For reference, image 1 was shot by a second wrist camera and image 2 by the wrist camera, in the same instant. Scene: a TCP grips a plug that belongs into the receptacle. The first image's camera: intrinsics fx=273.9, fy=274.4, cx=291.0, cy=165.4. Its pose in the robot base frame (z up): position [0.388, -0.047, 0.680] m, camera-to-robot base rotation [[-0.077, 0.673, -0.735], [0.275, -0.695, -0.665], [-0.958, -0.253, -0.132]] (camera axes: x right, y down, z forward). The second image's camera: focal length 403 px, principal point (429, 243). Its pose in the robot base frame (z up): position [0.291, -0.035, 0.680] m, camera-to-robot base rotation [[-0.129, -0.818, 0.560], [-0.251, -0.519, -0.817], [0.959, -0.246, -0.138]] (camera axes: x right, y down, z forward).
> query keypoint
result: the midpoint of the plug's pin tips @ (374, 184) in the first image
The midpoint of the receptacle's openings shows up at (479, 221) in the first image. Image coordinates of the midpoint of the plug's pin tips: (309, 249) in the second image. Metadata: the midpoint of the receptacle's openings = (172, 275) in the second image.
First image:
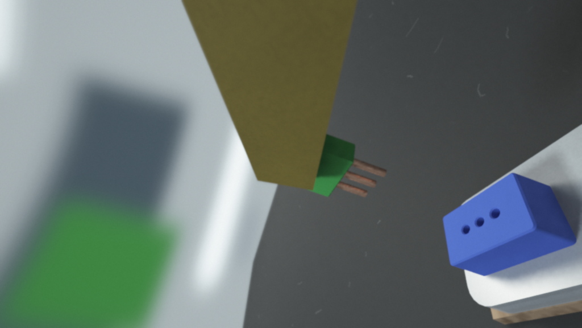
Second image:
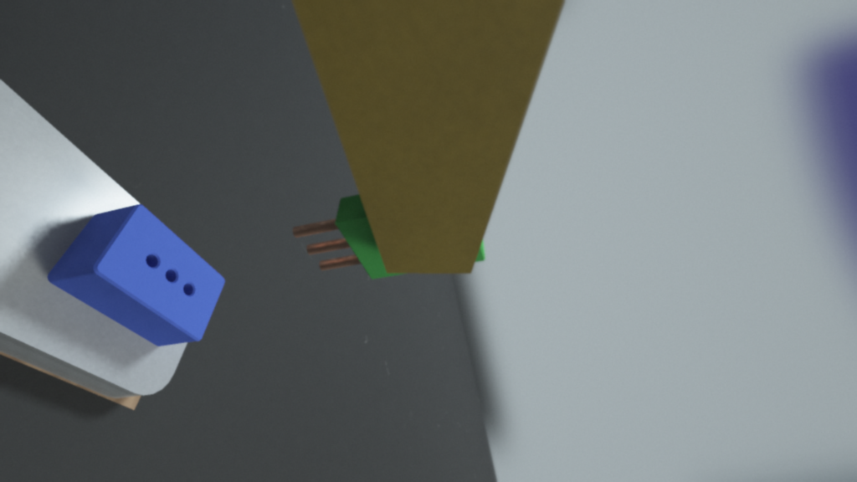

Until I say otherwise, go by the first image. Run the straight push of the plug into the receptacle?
Yes. It's lined up and straight, so slide it straight in.
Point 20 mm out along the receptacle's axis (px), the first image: (413, 198)
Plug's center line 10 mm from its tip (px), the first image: (339, 171)
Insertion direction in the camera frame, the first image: [0.94, 0.33, 0.07]
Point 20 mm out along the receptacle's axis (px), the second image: (257, 259)
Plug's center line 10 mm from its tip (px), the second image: (358, 240)
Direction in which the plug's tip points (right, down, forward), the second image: [-0.96, 0.17, 0.21]
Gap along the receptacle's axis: 31.3 mm
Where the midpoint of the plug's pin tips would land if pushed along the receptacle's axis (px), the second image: (171, 275)
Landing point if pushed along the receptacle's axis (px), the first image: (479, 221)
